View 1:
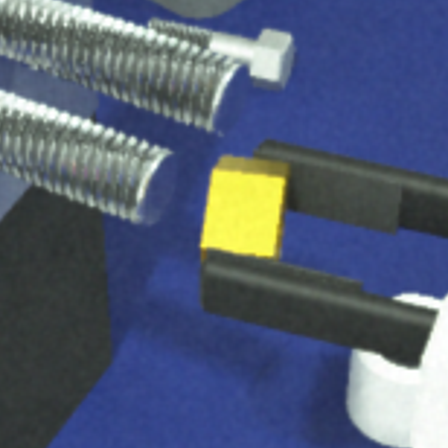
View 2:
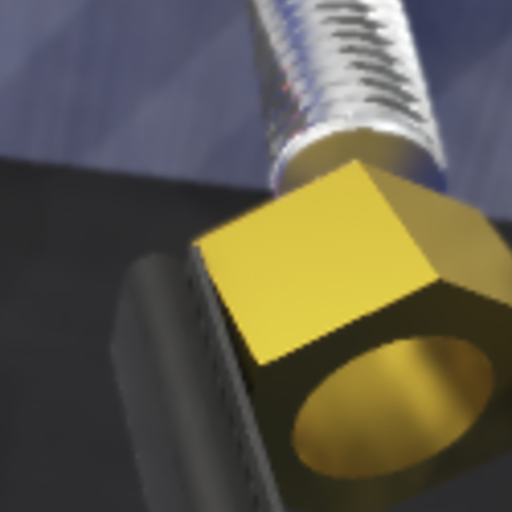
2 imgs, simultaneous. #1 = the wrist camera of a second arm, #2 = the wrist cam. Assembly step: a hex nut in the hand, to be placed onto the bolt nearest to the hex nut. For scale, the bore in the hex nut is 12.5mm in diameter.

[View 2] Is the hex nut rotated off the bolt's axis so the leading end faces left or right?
Left

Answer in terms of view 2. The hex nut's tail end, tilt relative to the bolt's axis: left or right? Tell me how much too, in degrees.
Right, 18°

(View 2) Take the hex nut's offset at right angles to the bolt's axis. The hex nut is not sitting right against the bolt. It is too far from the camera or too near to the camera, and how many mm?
Too near to the camera, by 1.8 mm.

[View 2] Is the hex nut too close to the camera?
Yes.

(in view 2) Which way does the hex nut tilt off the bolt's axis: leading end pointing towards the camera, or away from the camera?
Towards

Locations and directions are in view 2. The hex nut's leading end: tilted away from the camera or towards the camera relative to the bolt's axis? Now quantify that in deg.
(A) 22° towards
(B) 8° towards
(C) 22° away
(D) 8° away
B
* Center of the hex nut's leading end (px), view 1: [210, 228]
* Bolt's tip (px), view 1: [160, 190]
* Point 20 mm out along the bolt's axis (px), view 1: [278, 234]
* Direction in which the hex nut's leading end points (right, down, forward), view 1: [-0.98, -0.14, 0.10]
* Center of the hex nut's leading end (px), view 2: [317, 285]
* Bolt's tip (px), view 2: [360, 188]
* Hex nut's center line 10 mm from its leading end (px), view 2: [391, 407]
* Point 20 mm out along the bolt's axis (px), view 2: [403, 409]
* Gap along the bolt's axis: 1.08 cm
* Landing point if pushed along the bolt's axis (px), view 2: [300, 175]
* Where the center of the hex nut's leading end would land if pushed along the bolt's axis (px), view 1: [146, 204]
